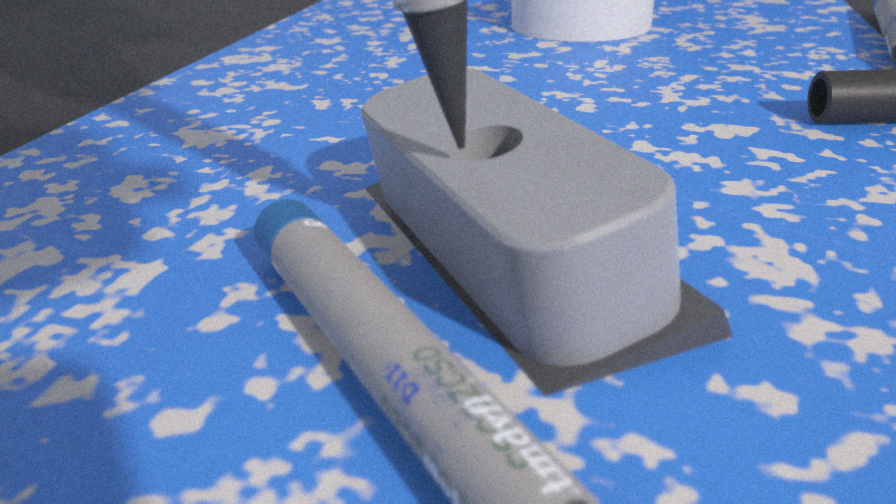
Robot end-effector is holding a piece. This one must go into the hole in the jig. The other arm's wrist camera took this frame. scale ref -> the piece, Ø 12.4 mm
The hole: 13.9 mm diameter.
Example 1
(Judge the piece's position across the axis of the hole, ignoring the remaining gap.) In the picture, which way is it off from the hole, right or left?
left

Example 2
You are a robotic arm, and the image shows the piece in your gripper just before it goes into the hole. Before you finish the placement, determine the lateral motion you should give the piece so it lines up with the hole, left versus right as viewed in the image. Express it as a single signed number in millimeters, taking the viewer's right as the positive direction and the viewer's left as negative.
+4.2 mm

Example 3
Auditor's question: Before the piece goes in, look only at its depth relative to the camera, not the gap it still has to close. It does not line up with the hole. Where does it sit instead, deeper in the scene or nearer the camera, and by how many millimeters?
Nearer the camera, 5.5 mm

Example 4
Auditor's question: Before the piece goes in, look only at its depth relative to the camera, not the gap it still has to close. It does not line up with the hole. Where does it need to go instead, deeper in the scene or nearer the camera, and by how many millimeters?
Deeper in the scene, 5.5 mm
